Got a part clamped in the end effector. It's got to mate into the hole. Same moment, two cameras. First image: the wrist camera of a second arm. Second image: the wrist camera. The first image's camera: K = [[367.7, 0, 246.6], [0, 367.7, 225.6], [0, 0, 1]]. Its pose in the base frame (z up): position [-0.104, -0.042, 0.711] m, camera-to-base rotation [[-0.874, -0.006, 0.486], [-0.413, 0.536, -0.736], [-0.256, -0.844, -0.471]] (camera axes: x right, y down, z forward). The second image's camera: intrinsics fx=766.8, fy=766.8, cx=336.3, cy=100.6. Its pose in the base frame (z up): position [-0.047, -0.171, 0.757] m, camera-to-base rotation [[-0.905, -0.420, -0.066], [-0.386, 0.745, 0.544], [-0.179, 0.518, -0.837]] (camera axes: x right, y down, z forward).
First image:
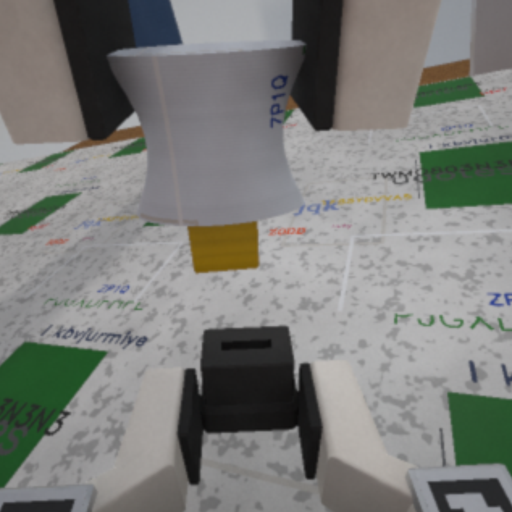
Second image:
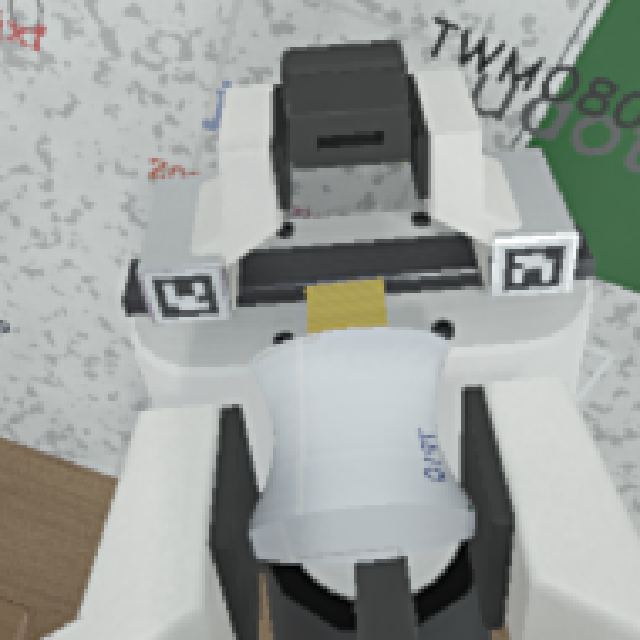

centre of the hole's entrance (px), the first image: (246, 344)
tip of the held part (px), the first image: (226, 267)
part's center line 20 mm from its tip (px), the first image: (217, 165)
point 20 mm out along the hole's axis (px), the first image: (243, 278)
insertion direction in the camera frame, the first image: [0.03, 0.87, 0.50]
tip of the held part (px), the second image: (345, 287)
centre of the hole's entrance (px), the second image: (350, 140)
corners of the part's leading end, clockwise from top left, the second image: (307, 286), (381, 278), (382, 288), (309, 296)
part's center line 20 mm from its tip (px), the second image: (352, 403)
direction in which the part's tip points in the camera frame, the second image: [-0.04, -0.56, 0.83]
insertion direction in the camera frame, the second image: [-0.05, -0.53, 0.85]
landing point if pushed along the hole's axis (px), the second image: (336, 173)
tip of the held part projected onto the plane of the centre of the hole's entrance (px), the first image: (234, 370)

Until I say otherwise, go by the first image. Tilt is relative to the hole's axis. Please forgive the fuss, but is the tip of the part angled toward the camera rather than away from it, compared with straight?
No

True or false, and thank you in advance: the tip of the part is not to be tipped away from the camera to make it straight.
True

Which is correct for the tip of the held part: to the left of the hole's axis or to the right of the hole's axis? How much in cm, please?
0.32 cm left

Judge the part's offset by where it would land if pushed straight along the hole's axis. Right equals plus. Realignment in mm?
3.2 mm

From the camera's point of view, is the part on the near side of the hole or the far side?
The near side.

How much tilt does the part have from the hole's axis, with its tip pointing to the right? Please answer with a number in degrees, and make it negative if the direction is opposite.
1
